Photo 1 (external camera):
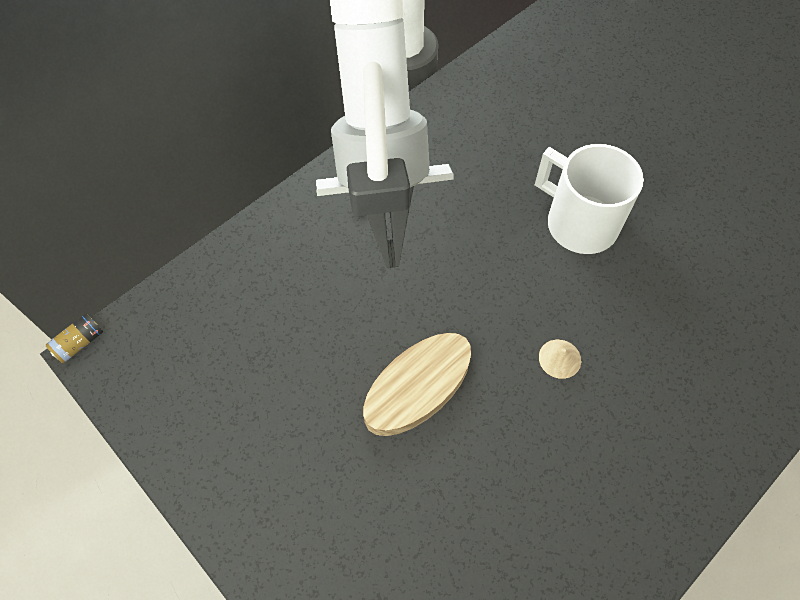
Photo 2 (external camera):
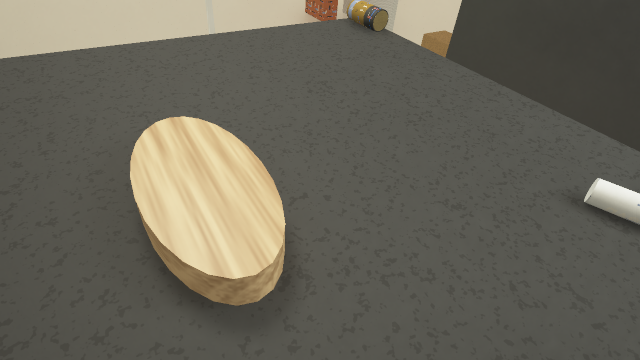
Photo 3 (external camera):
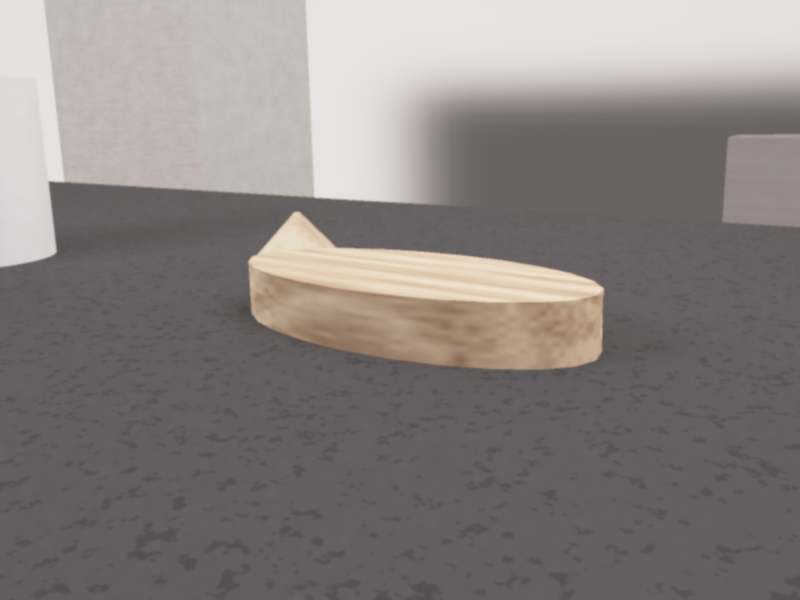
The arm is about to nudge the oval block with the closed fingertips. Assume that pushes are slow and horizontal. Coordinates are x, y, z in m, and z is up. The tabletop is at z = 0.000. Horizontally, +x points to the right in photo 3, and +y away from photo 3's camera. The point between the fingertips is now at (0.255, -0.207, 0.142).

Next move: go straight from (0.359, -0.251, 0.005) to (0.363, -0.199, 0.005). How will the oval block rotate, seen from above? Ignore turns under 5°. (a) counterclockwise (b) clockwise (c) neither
a
